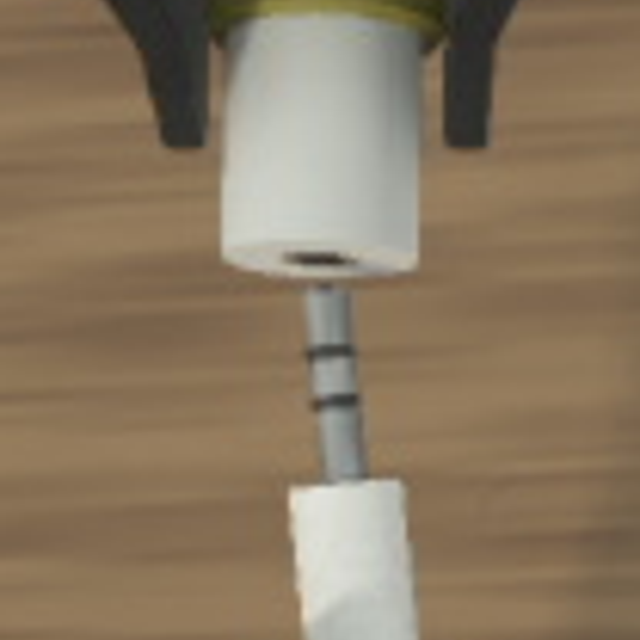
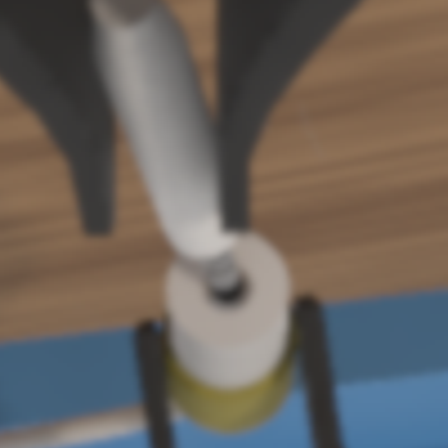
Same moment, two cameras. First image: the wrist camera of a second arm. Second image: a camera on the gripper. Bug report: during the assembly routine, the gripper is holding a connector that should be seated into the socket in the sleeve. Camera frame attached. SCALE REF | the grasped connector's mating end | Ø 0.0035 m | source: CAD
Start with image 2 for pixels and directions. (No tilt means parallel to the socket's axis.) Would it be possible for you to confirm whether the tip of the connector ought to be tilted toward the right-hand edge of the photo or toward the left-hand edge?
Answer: It ought to be tilted toward the left-hand edge.

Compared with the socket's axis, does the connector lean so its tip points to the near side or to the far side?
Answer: Near side

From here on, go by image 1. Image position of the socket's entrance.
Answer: [319, 259]

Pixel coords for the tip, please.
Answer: [323, 286]

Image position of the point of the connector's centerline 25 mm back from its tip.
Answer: [360, 638]

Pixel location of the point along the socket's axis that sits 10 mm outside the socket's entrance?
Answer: [316, 402]

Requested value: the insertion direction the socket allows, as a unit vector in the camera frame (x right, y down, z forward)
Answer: [0.03, -1.00, -0.06]

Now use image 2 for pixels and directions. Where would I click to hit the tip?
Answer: [224, 276]

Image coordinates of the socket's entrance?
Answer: [227, 288]

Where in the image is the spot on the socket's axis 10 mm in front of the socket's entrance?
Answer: [226, 254]

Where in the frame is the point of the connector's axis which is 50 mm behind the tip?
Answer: [135, 31]

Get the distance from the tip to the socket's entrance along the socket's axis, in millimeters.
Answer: 1.8 mm

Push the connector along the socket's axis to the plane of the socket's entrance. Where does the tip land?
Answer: [224, 282]

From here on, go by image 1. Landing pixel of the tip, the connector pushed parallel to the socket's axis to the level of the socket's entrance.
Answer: [324, 261]
